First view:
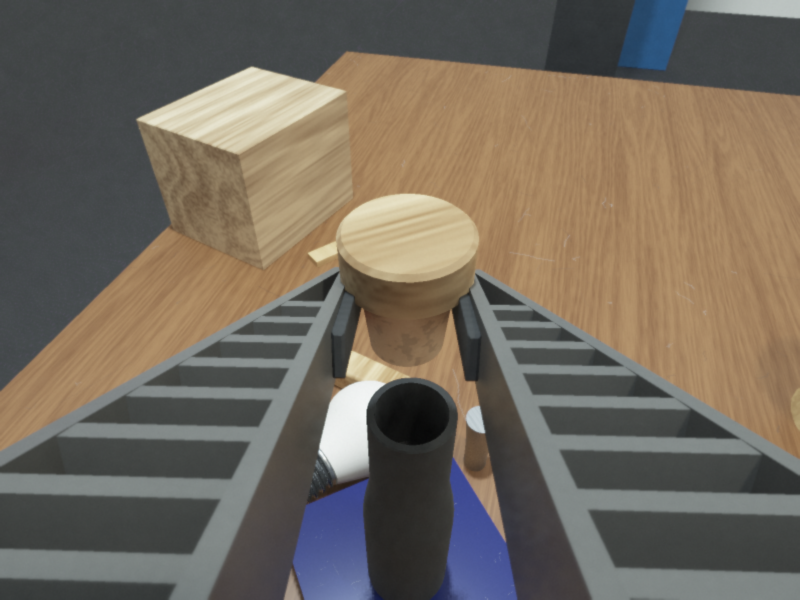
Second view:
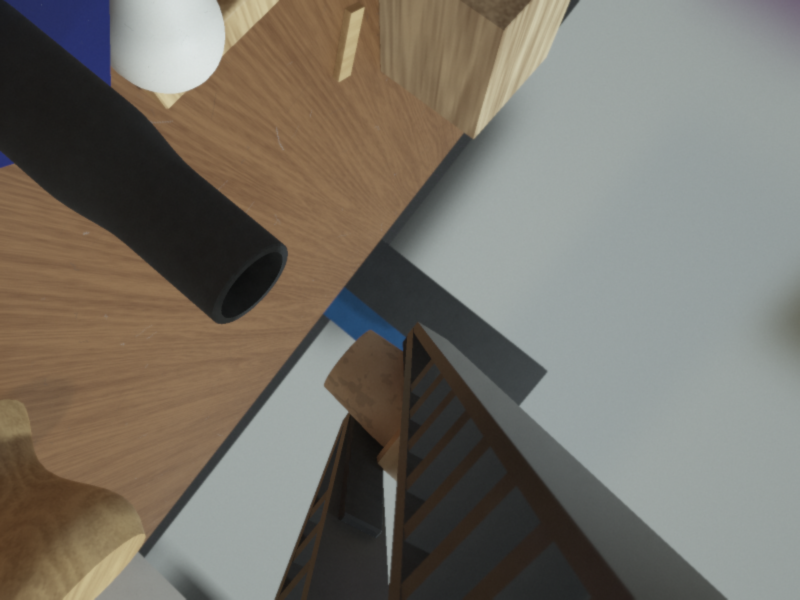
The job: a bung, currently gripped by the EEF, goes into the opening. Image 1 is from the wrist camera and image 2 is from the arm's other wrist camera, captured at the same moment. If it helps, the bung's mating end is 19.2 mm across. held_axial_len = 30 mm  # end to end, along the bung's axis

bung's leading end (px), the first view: (406, 338)
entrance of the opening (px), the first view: (411, 412)
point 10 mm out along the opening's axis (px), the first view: (412, 388)
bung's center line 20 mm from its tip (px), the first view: (407, 271)
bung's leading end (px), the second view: (348, 358)
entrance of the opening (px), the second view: (253, 285)
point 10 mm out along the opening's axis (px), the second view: (284, 311)
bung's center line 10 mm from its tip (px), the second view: (382, 386)
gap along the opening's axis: 28.8 mm
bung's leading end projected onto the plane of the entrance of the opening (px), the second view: (255, 279)
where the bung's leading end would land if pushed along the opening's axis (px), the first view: (405, 413)

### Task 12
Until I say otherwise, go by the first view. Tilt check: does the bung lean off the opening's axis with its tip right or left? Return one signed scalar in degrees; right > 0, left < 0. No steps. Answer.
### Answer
1

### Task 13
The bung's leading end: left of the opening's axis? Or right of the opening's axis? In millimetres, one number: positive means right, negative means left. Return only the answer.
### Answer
-1.7

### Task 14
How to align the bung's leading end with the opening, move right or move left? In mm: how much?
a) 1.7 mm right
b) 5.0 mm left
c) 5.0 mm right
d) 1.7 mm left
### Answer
a

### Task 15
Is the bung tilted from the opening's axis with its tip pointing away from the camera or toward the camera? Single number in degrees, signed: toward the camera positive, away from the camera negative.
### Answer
-1

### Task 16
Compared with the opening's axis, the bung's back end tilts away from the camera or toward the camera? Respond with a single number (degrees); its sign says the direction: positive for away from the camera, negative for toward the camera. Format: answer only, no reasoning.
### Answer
-1
